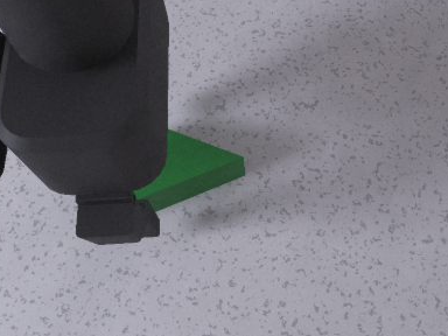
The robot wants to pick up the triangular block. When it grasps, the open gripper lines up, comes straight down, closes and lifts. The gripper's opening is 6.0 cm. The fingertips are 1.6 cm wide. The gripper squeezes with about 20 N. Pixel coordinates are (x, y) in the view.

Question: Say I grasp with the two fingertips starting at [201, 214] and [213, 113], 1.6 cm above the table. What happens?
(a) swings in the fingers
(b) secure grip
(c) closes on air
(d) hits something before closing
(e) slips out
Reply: b
